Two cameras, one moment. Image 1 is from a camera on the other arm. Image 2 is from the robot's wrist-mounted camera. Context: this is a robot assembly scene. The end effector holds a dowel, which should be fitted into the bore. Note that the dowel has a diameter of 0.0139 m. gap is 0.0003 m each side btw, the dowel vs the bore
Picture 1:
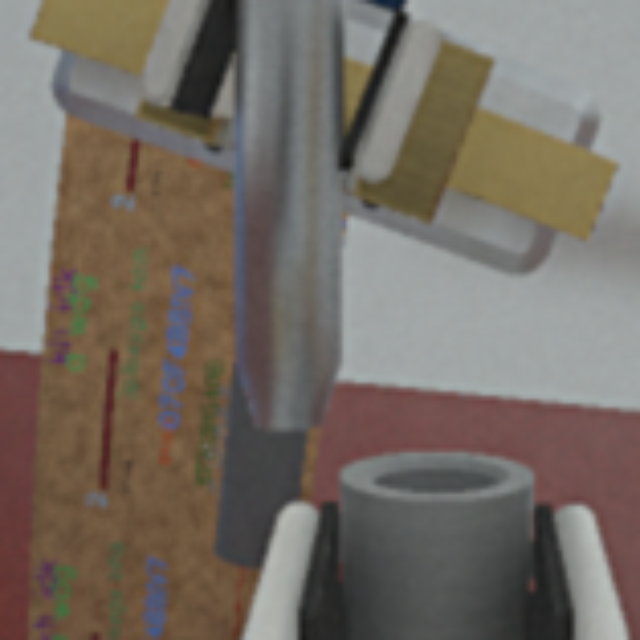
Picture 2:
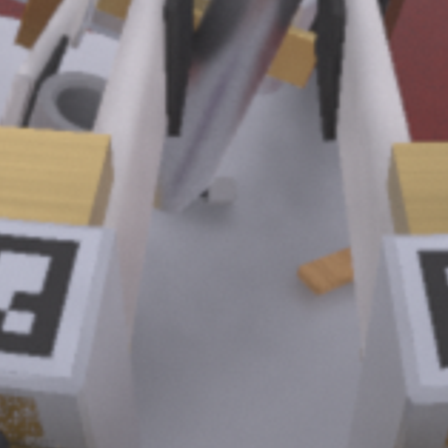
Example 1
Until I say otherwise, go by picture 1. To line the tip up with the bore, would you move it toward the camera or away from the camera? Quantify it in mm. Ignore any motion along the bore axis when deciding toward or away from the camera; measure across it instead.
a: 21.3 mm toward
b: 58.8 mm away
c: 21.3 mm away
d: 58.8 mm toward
a
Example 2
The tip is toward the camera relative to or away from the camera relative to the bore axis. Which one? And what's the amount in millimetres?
Away, 21.3 mm
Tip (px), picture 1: (289, 424)
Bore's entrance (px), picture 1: (436, 474)
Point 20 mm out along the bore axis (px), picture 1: (438, 297)
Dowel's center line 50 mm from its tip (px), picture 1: (290, 34)
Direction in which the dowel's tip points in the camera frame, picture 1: [-0.02, 0.98, 0.20]
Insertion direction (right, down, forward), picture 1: [-0.02, 0.97, 0.22]
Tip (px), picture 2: (164, 195)
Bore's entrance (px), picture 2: (90, 105)
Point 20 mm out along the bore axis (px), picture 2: (118, 29)
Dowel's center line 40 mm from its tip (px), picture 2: (240, 31)
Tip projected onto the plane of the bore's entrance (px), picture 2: (162, 200)
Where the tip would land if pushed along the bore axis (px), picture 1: (289, 434)
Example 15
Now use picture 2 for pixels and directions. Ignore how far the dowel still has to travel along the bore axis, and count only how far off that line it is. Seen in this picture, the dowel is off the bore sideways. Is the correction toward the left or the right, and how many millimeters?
Toward the left, 20.1 mm
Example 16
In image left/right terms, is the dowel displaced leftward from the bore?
No
